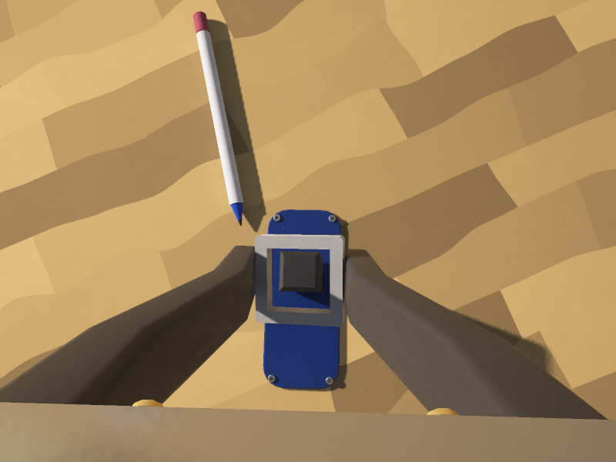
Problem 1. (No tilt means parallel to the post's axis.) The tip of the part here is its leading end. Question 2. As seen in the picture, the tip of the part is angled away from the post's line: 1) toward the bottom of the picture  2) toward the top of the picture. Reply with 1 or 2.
2

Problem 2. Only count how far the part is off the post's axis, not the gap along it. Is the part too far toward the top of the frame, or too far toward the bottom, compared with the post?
Too far toward the bottom

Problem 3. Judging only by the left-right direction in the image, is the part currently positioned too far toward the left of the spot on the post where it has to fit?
No

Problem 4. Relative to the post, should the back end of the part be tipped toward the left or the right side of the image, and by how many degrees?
Toward the right side, 7.5 degrees

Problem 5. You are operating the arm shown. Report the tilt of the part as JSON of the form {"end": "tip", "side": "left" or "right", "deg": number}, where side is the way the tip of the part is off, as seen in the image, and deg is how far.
{"end": "tip", "side": "right", "deg": 7.5}
